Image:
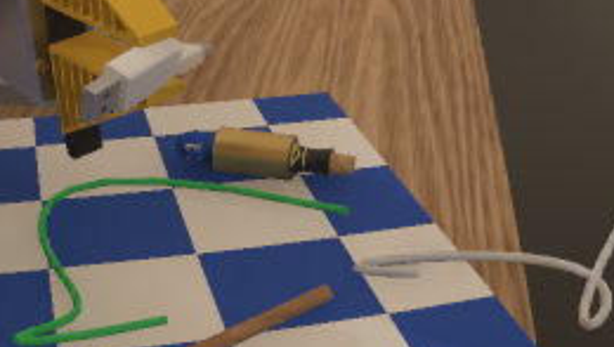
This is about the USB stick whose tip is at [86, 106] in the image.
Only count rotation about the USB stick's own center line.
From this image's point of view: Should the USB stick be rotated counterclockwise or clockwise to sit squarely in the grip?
Counterclockwise
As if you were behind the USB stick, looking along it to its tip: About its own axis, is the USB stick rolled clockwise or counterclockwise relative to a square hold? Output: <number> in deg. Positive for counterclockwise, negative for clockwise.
21
